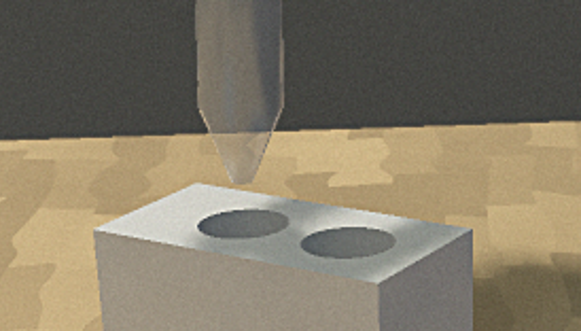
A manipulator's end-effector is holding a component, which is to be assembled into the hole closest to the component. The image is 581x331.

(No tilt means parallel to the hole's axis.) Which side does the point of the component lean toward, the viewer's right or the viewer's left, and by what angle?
The viewer's left, 3°
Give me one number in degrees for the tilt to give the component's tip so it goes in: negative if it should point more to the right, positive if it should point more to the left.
-3°
